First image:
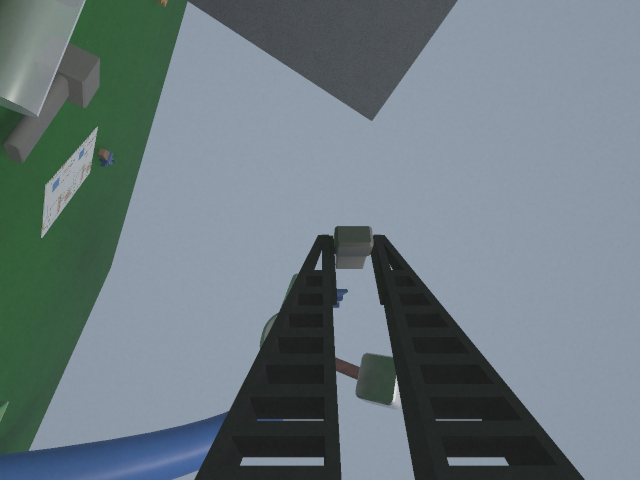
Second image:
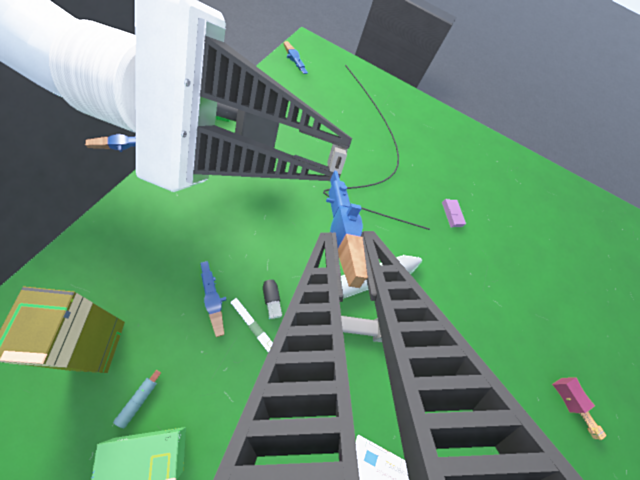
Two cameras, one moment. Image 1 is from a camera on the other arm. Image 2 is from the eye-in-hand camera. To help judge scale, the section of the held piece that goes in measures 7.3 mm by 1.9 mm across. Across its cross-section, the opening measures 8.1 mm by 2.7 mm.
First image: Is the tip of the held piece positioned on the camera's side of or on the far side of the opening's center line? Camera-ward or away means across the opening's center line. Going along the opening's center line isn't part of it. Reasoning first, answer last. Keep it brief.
The first image: tip at [341, 290], opening at [349, 261]
The second image: tip at [333, 175], opening at [338, 162]
Let g be the gap along the axis, d the offset away from the first image's camera, and s the offset to the right in the first image
s ≈ -1.1 mm
In the first image it looks 16.5 mm out along the axis: 0.49 g - 0.87 d - 0.01 s = 16.5
In the second image it looks -3.9 mm across the axis (right is positive): 0.96 d + 0.28 s = -3.9
Solving: g = 27.0 mm, d = -3.7 mm
Answer: Camera's side
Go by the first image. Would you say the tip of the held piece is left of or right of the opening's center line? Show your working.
Tip at [341, 290], opening at [349, 261]
Gap along the axis ≈ 27.2 mm
Pushed straight in, it lands at [345, 268]
Its miss has a component of 2.4 px left
Scale that way ≈ 2.08 px/mm
Offset = 2.4 / 2.08 = 1.2 mm
Answer: Left
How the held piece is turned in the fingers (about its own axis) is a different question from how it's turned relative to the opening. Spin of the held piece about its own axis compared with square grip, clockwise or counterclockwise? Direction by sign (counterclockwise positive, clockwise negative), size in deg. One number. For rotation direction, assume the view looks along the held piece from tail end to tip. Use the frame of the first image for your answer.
-20
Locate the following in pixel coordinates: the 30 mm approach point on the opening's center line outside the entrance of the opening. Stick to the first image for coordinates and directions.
[344, 287]
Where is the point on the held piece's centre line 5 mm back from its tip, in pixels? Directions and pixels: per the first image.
[339, 292]
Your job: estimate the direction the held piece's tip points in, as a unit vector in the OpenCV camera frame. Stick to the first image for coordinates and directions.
[0.25, -0.36, -0.90]
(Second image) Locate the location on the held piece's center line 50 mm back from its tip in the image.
[347, 236]
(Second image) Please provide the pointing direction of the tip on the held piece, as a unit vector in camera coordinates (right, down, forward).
[-0.09, -0.71, 0.70]
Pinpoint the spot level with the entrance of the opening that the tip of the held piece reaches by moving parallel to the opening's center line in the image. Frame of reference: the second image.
[332, 164]
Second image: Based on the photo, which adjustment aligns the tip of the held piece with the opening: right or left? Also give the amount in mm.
Right, 3.7 mm
